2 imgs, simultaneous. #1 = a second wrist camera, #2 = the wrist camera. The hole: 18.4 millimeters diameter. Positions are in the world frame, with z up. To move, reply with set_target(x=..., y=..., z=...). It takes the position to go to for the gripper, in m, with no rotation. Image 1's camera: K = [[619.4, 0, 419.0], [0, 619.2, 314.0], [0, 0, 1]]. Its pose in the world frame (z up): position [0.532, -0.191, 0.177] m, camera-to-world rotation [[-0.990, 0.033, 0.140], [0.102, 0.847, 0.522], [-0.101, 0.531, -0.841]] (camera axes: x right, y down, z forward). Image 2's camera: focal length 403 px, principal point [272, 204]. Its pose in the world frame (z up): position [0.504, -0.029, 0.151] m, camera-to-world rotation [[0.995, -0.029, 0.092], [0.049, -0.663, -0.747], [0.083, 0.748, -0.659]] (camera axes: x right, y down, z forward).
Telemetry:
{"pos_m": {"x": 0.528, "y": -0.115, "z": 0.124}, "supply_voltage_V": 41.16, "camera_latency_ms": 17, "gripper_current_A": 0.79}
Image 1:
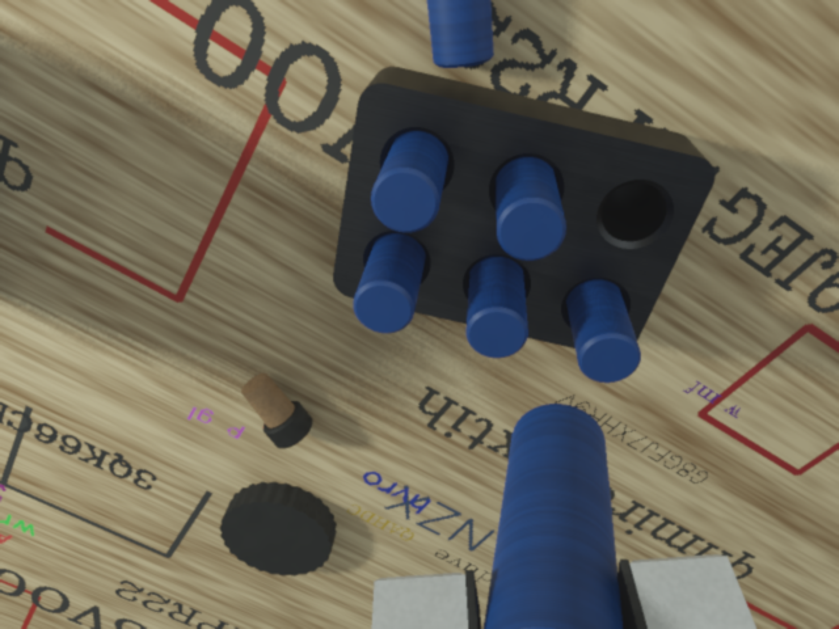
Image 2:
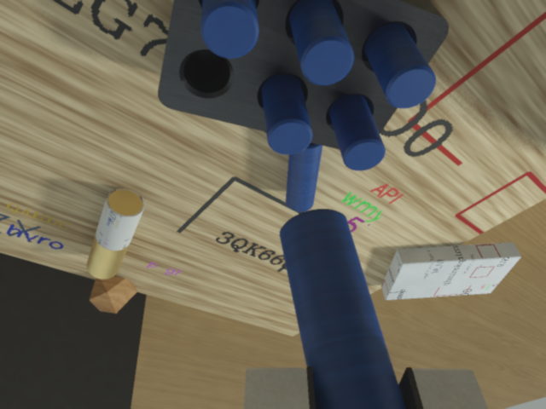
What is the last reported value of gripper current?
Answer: 0.79 A
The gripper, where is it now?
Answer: {"x": 0.528, "y": -0.115, "z": 0.124}
